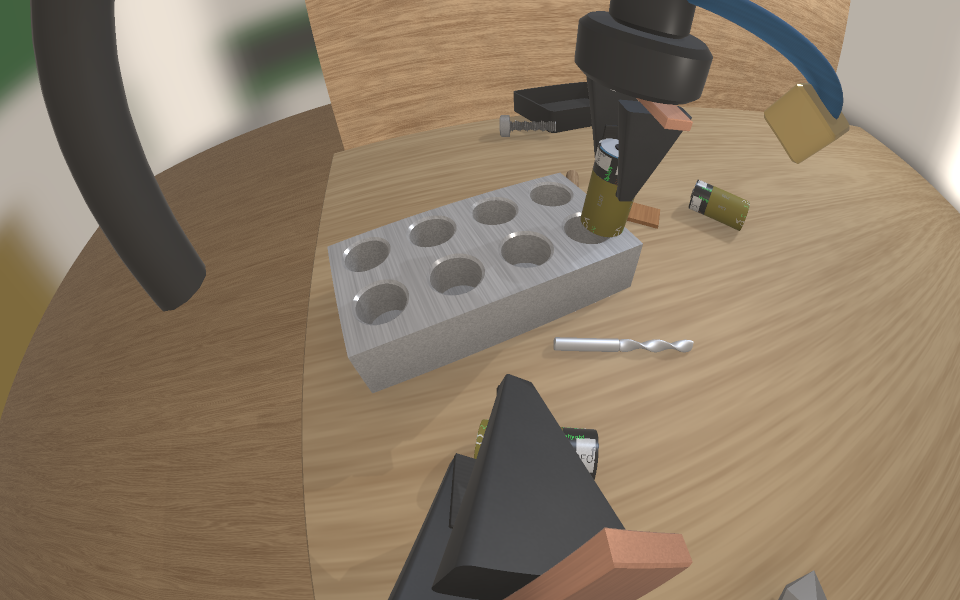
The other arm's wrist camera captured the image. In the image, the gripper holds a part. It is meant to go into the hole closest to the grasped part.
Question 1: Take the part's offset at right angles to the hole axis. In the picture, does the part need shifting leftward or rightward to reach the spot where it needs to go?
It needs shifting leftward.
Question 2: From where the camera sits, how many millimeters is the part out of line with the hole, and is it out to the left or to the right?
10.2 mm, to the right
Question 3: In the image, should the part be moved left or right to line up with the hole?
Left
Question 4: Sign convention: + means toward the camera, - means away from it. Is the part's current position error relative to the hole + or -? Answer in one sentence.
The error is -.
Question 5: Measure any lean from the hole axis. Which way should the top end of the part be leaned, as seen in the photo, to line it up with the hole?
Left
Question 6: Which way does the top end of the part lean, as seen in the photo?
Right
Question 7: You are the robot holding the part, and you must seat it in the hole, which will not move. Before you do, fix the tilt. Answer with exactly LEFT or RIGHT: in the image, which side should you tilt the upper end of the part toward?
LEFT
